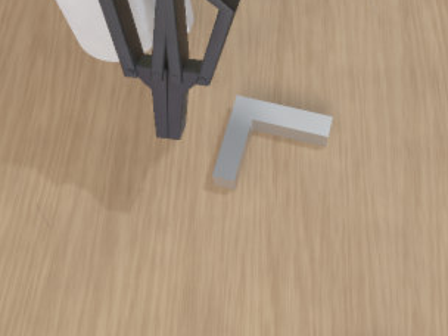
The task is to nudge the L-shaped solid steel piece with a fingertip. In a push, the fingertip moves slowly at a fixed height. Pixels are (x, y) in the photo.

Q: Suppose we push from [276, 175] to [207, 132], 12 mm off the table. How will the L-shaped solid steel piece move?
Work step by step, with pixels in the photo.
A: In the photo, it goes mostly left.
The center of mass is at [262, 133].
The push's line passes below the center of mass.
Pushing left, below the center of mass, turns it clockwise.
Answer: It slides, and turns clockwise by about 35° (seen from above).
